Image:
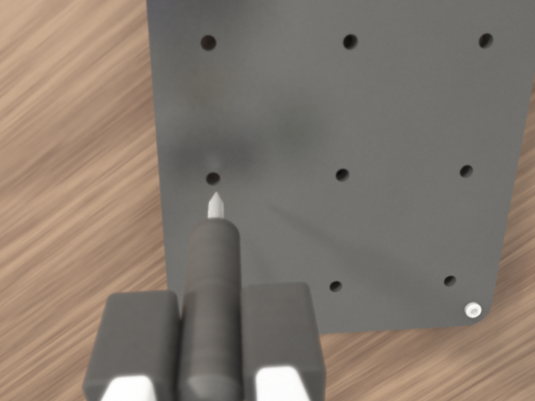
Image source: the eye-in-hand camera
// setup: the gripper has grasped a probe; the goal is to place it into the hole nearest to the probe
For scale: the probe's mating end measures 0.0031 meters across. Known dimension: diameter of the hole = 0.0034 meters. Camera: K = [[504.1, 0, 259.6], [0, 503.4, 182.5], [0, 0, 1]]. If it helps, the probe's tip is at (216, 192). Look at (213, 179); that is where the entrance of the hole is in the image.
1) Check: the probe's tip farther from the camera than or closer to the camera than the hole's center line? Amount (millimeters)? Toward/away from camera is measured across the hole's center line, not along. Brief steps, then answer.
Tip at (216, 192), hole at (213, 179)
Gap along the axis ≈ 7.9 mm
Pushed straight in, it lands at (216, 180)
Its miss has a component of 1.8 px farther from the camera
Scale that way ≈ 3.97 px/mm
Offset = 1.8 / 3.97 = 0.5 mm
Answer: Farther, 0.5 mm
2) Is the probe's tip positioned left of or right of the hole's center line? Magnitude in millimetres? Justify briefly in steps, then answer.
Tip at (216, 192), hole at (213, 179)
Gap along the axis ≈ 7.9 mm
Pushed straight in, it lands at (216, 180)
Its miss has a component of 3.0 px right
Scale that way ≈ 4.25 px/mm
Offset = 3.0 / 4.25 = 0.7 mm
Answer: Right, 0.7 mm
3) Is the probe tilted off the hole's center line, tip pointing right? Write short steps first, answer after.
Tip at (216, 192)
50 mm back along its center line: (209, 387)
If it were straight, that would be at (219, 333)
The difference has a component of 10.8 px left
At about 7.54 px/mm, that's 10.8 / 7.54 = 1.4 mm
Its tail end leans asin(1.4 / 50) = 2° that way, so its tip points right
Answer: Yes
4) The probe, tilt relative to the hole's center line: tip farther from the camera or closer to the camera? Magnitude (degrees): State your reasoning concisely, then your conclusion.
Tip at (216, 192)
50 mm back along its center line: (209, 387)
If it were straight, that would be at (219, 333)
The difference has a component of 58.6 px farther from the camera
At about 6.12 px/mm, that's 58.6 / 6.12 = 9.6 mm
Its tail end leans asin(9.6 / 50) = 11° that way, so its tip points closer to the camera
Answer: Closer, 11 degrees
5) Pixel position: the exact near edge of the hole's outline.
(213, 172)
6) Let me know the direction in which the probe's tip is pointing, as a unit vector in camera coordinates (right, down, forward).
[-0.05, -0.52, 0.85]
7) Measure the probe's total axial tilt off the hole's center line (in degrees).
11 degrees
